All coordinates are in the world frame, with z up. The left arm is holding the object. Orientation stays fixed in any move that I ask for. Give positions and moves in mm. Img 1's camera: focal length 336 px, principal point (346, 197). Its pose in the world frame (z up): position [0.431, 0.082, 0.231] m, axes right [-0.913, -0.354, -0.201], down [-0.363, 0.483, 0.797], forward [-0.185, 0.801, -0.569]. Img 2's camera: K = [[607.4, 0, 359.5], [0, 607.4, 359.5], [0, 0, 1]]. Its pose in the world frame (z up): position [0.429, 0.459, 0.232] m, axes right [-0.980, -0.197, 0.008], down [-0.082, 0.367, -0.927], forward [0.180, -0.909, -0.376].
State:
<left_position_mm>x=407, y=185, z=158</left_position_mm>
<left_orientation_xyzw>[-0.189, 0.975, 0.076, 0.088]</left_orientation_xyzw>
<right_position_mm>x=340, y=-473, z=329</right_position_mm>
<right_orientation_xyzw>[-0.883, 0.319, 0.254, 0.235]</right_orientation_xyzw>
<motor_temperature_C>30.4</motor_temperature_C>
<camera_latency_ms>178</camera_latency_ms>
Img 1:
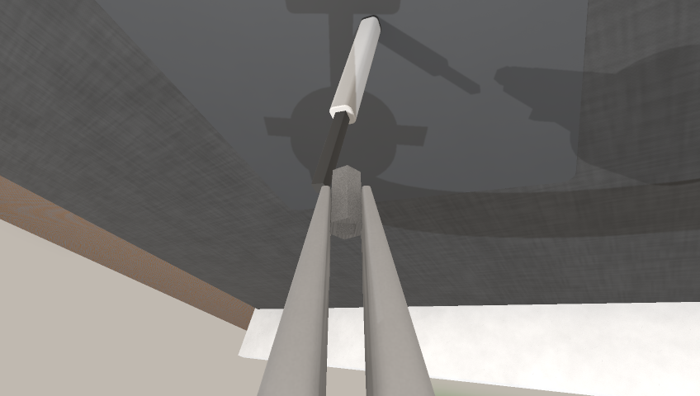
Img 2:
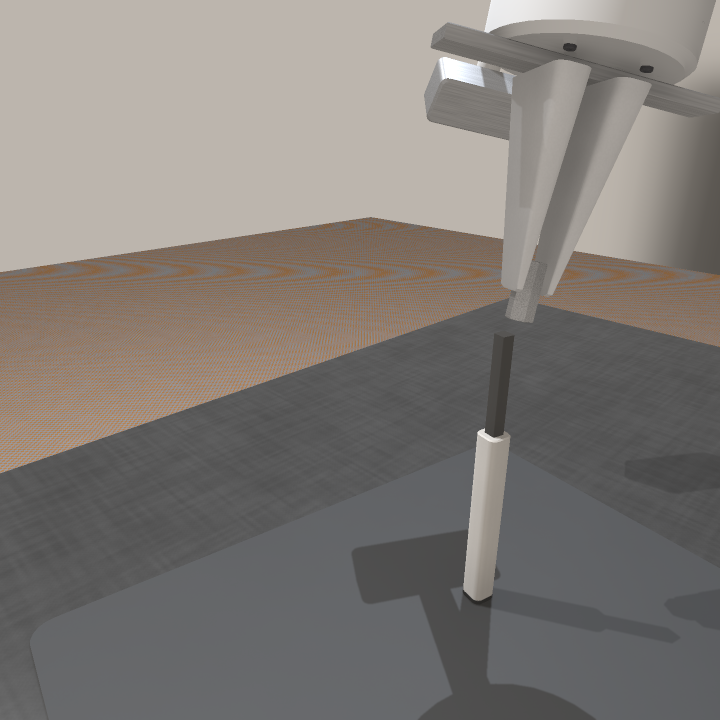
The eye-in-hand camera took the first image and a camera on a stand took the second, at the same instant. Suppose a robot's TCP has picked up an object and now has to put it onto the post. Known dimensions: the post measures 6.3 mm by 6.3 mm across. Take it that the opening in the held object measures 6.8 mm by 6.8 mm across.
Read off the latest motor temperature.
30.4 C
